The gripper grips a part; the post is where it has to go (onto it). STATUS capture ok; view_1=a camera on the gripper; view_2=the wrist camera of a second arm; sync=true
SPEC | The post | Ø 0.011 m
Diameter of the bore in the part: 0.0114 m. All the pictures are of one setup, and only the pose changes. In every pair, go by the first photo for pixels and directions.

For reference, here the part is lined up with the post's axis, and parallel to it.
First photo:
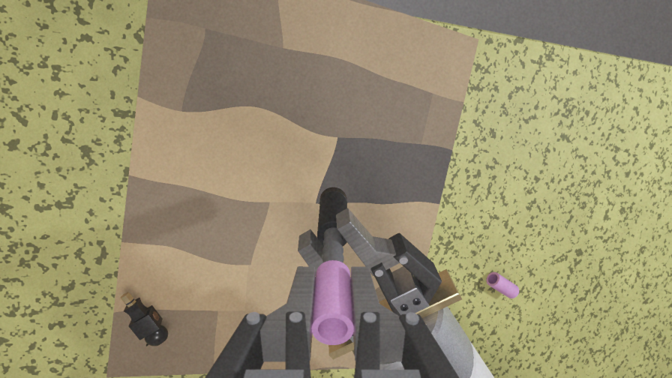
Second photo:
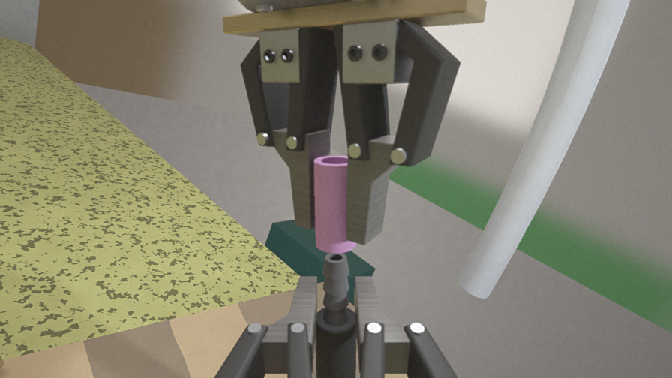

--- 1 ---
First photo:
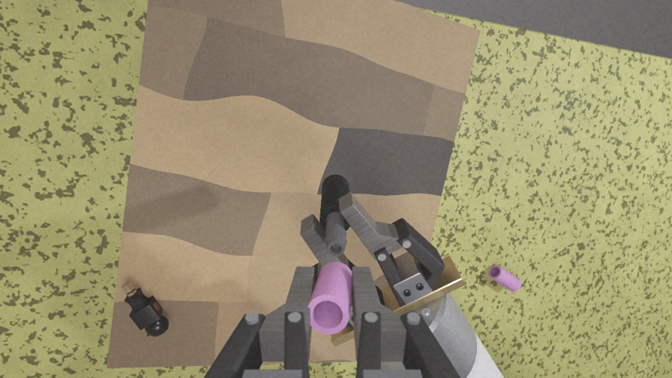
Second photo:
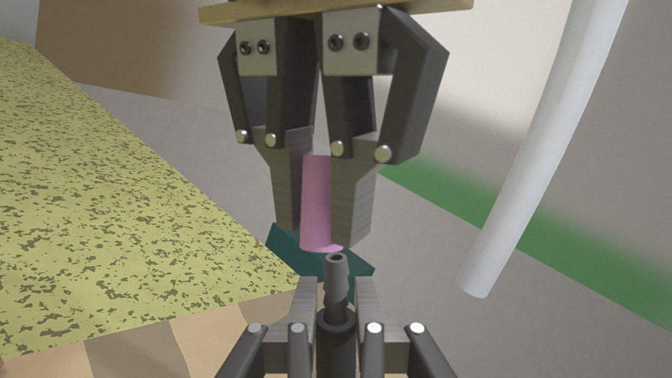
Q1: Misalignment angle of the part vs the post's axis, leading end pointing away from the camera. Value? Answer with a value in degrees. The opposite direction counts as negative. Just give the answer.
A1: 14

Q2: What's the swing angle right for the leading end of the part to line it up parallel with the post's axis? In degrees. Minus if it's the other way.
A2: -6

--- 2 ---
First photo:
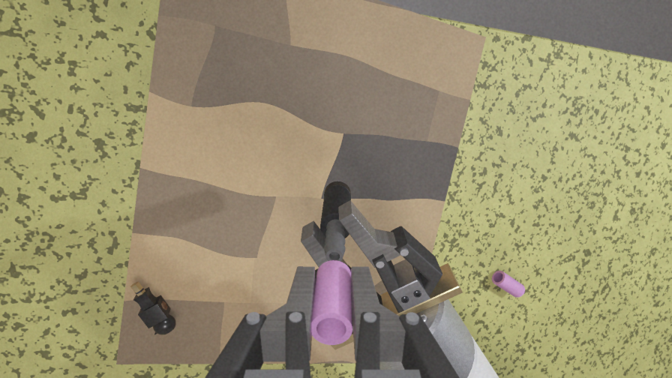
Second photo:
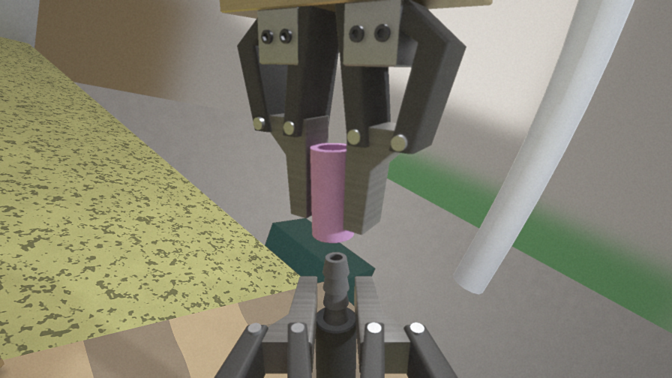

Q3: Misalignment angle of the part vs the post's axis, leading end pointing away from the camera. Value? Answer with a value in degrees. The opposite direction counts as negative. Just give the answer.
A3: 0

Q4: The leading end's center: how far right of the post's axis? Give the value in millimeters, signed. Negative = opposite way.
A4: 0

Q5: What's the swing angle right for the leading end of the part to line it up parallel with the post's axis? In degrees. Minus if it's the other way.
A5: 0
